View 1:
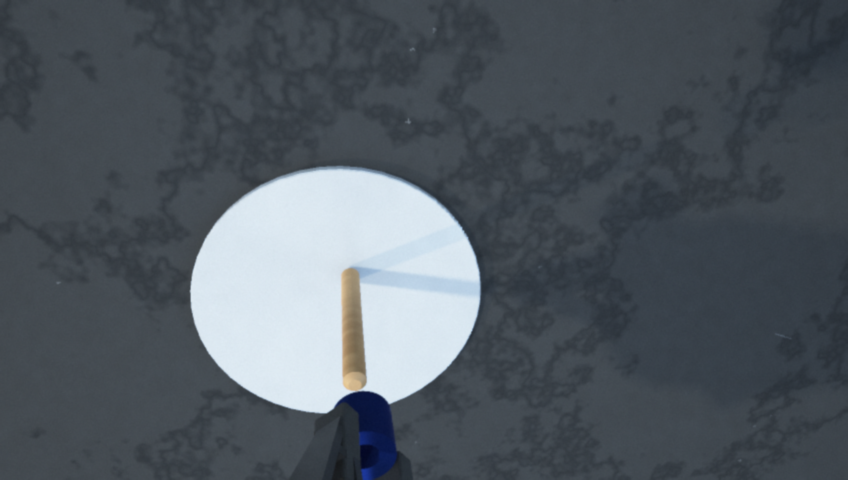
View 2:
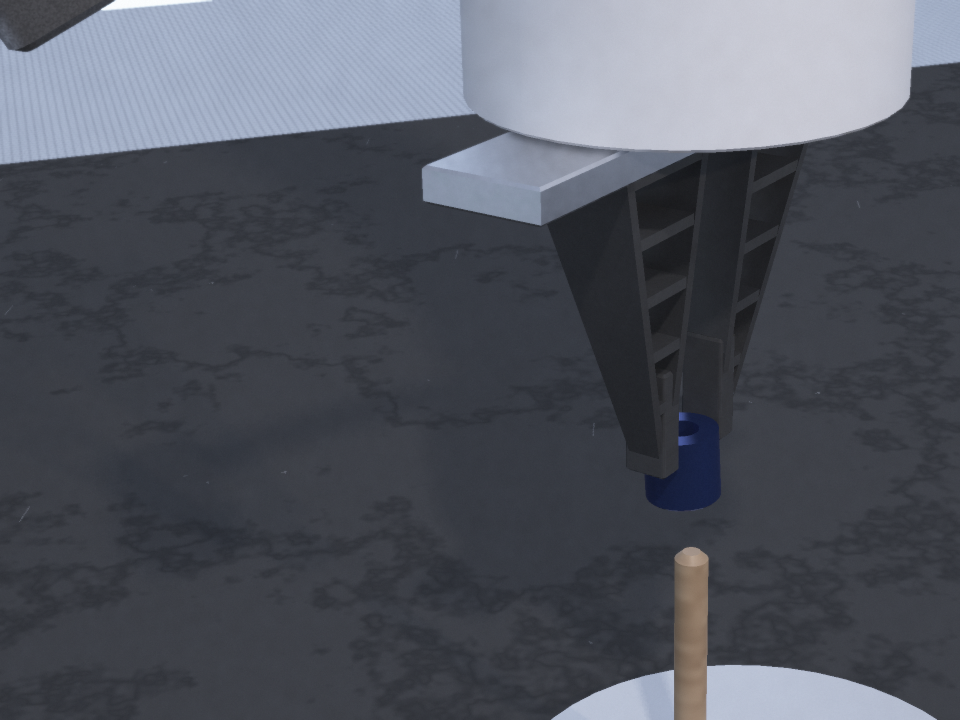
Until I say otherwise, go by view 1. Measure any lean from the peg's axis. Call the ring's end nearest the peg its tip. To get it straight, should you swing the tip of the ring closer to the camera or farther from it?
closer

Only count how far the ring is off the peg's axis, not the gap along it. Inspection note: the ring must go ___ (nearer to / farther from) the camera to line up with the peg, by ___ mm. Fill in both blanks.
Farther from, 1 mm

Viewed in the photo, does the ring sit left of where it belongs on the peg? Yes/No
No

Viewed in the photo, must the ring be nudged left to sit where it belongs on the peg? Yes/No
Yes
